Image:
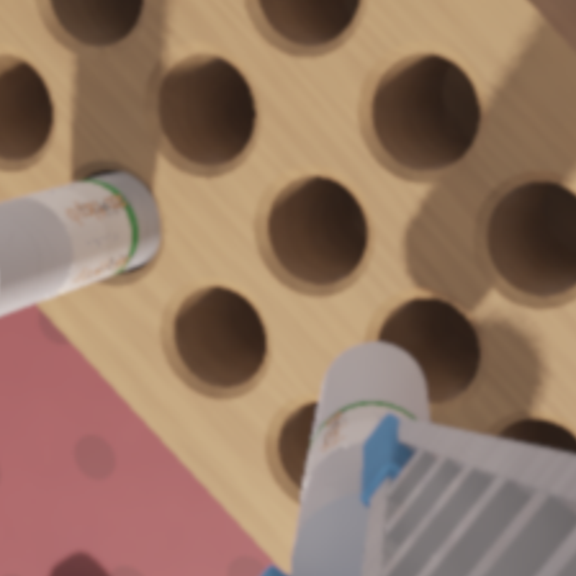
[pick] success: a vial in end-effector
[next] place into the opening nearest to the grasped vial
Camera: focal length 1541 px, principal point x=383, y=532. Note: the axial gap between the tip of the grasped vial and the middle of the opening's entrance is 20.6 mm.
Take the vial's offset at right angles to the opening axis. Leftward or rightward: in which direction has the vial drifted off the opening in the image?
Leftward
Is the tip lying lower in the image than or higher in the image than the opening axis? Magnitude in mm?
Lower, 1.9 mm
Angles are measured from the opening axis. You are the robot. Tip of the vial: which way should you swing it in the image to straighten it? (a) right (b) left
a
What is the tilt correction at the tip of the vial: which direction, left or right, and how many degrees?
Right, 20.2°
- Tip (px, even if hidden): x=373, y=392
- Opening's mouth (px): x=424, y=353
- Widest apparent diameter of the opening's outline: 110 px
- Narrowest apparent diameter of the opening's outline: 101 px
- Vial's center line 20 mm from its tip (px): x=373, y=420
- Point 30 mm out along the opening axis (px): x=363, y=397
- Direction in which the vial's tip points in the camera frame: [0.00, -0.30, 0.95]
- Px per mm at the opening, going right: 5.5
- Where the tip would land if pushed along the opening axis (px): x=415, y=363
